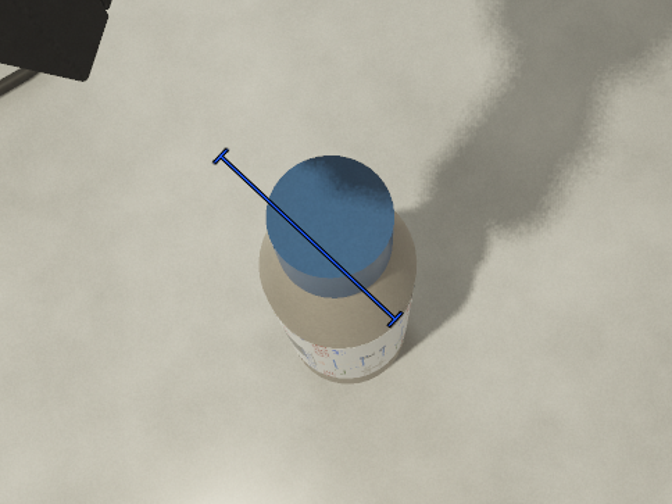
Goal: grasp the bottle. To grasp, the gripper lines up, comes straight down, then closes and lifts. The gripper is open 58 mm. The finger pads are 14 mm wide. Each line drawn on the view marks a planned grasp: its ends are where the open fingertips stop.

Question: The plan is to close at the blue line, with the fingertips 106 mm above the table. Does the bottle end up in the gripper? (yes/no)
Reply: yes
